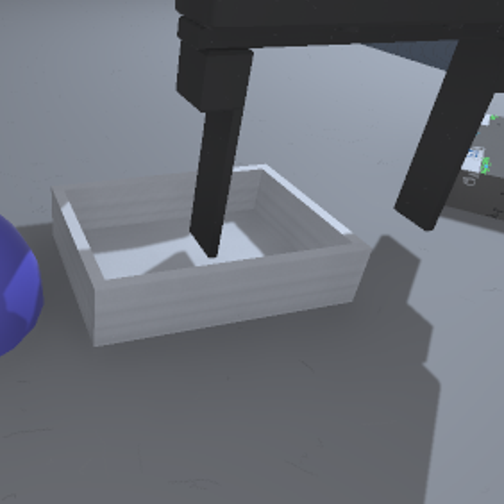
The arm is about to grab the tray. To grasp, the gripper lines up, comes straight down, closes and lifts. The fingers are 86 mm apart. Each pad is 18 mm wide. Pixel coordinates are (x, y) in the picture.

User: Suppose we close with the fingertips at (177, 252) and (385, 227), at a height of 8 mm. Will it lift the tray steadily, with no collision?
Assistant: Yes
